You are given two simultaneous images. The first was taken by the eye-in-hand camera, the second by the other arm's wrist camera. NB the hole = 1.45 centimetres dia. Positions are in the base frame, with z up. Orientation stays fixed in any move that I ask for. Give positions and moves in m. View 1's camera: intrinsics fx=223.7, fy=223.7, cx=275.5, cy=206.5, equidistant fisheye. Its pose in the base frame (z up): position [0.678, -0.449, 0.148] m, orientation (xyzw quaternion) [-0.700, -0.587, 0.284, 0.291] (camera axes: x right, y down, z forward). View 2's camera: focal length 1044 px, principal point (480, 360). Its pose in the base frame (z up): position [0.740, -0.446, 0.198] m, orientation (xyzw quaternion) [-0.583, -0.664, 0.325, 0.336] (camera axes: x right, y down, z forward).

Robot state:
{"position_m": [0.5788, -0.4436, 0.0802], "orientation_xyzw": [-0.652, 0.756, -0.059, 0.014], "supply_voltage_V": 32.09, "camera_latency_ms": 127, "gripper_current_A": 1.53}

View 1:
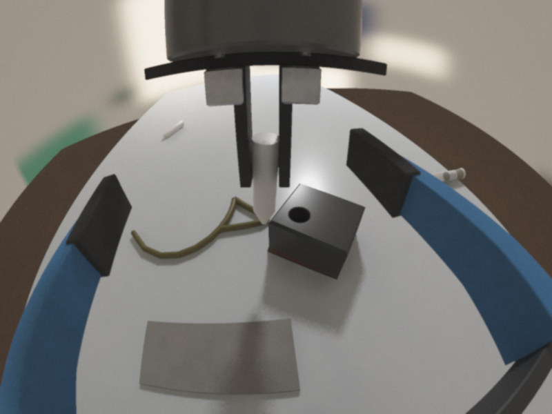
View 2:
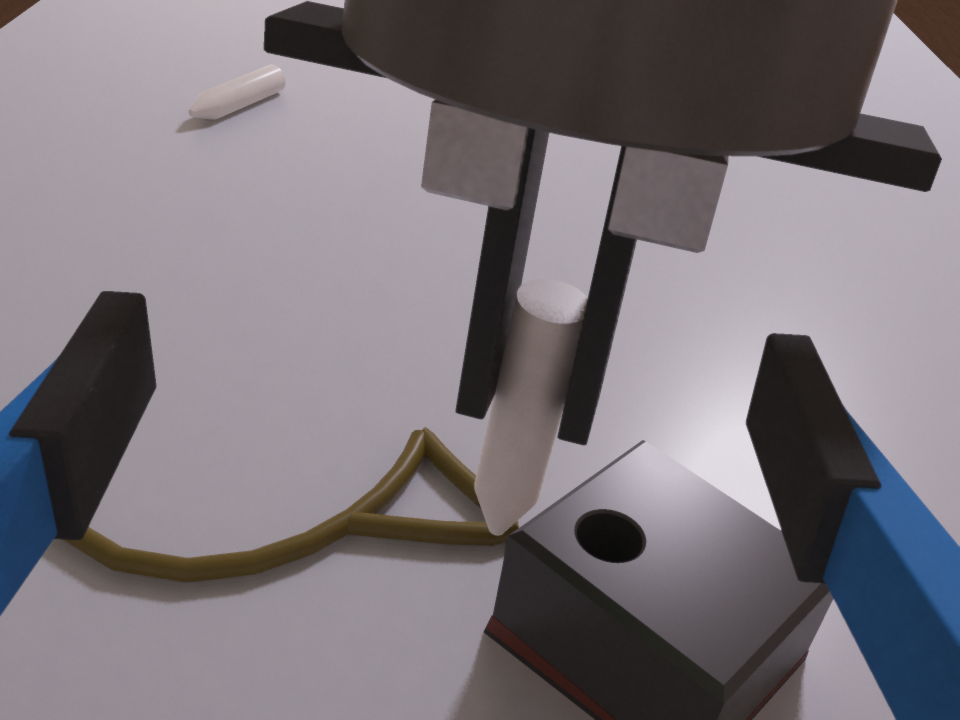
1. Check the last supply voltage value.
32.09 V
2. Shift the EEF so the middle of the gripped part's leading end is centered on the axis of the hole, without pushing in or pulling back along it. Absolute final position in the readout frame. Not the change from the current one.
[0.5750, -0.4189, 0.0789]
